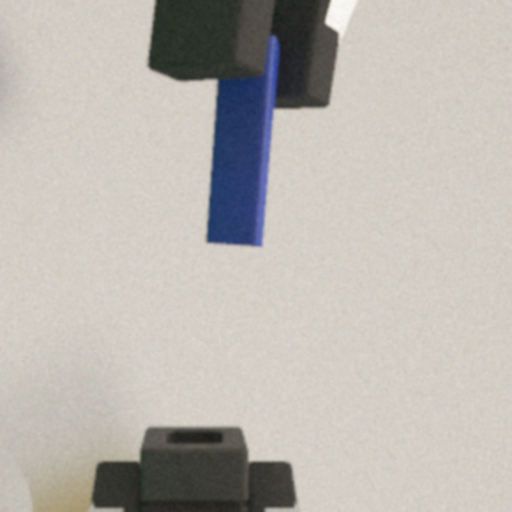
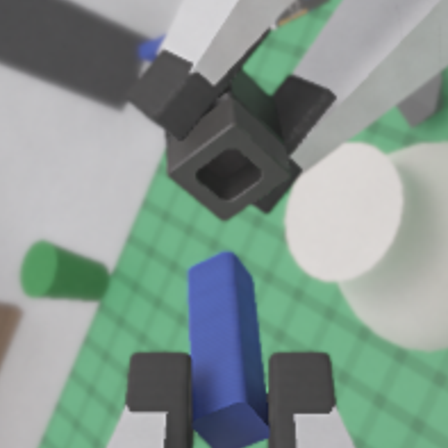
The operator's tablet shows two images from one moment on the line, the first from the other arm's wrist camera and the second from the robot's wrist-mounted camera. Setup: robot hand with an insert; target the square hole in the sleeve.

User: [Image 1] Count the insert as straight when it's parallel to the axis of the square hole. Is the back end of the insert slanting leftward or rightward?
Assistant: It slants rightward.
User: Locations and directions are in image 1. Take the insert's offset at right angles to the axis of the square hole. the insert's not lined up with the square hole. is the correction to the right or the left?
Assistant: to the left
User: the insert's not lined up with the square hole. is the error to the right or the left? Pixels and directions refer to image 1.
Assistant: to the right
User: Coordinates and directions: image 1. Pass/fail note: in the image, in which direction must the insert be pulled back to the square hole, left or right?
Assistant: Left
